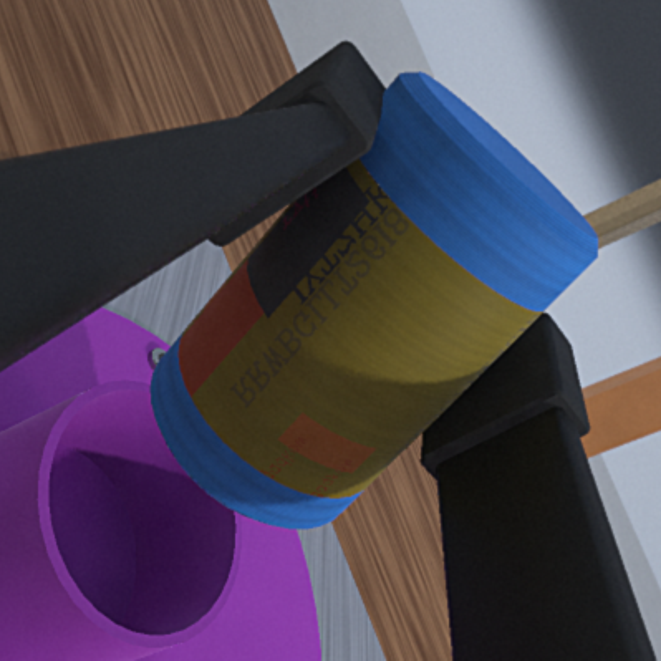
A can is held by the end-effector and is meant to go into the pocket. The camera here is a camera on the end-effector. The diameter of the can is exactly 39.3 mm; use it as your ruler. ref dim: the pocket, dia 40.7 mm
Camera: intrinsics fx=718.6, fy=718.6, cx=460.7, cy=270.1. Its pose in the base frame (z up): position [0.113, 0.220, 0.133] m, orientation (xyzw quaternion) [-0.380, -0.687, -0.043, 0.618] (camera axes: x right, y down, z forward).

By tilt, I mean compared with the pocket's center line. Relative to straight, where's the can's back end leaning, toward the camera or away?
It's leaning toward the camera.
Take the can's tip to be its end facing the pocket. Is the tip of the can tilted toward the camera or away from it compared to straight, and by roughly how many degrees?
Away from the camera, 4°
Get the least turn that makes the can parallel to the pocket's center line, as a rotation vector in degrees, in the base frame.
[-18, 10, 0]
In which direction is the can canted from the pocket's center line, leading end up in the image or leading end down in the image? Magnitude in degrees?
21° down
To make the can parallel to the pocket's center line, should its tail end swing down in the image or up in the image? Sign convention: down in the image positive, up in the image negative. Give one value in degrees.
21
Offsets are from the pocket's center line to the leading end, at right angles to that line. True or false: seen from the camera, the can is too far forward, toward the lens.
False
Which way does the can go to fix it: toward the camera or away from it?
Toward the camera, 5 mm.
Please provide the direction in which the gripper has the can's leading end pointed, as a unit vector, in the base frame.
[0.17, 0.31, -0.93]
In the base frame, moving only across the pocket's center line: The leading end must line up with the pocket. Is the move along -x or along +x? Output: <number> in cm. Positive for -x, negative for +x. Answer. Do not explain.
-0.6
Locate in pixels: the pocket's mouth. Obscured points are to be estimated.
(155, 504)
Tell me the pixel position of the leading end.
(252, 436)
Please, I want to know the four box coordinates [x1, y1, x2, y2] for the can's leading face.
[155, 358, 335, 526]
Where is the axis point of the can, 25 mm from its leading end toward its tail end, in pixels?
(345, 334)
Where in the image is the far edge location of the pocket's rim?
(224, 472)
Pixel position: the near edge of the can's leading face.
(181, 467)
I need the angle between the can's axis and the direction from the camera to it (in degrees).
56
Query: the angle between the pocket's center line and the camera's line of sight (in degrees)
49
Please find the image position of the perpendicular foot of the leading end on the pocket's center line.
(245, 465)
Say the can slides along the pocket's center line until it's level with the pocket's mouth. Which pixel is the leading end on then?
(165, 474)
